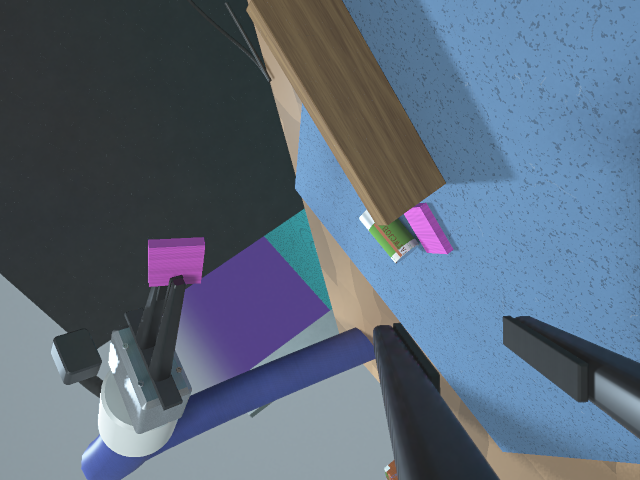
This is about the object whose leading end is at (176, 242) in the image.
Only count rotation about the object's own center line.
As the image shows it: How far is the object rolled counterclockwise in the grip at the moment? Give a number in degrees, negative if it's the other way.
-17
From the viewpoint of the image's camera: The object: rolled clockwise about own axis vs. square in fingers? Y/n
yes
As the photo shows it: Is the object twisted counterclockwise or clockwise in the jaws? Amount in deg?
17 deg clockwise
